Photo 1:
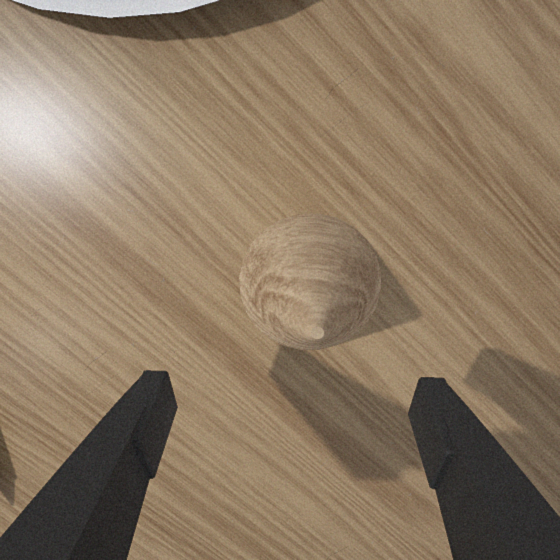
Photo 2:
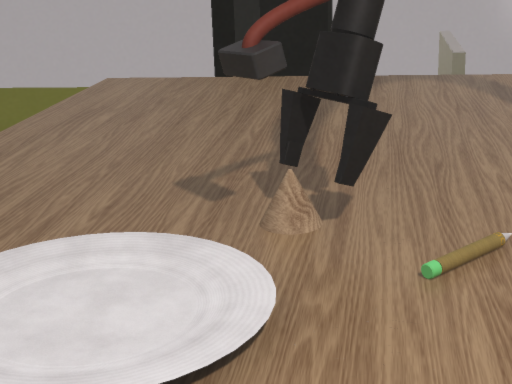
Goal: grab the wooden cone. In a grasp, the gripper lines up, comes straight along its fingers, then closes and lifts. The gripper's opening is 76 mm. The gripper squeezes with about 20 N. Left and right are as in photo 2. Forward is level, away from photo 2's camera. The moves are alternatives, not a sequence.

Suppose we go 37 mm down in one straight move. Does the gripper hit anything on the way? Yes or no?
No

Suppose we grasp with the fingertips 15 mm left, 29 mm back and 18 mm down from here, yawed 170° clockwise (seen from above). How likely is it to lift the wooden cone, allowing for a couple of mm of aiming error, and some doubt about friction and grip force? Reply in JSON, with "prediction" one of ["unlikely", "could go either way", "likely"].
{"prediction": "could go either way"}
